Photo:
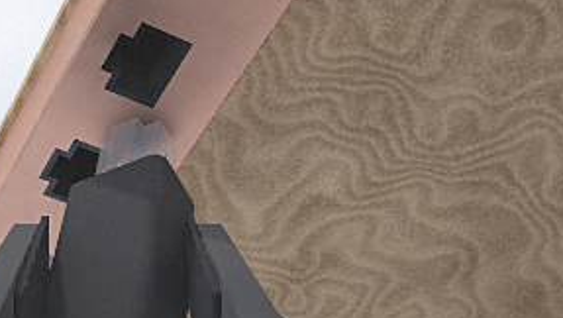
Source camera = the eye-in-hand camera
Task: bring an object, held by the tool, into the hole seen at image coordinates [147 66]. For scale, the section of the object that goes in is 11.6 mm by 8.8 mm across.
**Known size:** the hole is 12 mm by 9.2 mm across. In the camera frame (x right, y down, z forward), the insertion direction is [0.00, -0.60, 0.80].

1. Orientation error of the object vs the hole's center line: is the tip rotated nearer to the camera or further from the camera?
Further
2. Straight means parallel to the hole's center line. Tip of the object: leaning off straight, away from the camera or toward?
Away
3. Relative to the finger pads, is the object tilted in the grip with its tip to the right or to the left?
Right
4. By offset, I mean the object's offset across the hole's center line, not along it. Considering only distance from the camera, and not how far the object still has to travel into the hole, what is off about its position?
It is too far from the camera
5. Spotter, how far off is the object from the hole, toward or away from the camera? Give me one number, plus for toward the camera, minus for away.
-16 mm
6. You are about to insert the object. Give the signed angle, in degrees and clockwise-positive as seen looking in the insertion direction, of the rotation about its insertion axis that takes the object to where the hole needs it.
-35°
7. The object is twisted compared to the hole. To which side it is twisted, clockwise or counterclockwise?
Clockwise
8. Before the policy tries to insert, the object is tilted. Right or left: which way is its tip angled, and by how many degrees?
Right, 6 degrees
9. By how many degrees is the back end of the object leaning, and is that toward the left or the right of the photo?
6°, toward the left.
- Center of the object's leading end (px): [139, 145]
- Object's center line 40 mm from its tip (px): [115, 306]
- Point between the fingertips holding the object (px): [117, 256]
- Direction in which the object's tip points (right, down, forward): [0.11, -0.56, 0.82]
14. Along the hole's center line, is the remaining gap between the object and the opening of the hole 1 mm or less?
Yes
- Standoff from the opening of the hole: 0.001 m
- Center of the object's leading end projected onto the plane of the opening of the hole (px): [139, 142]
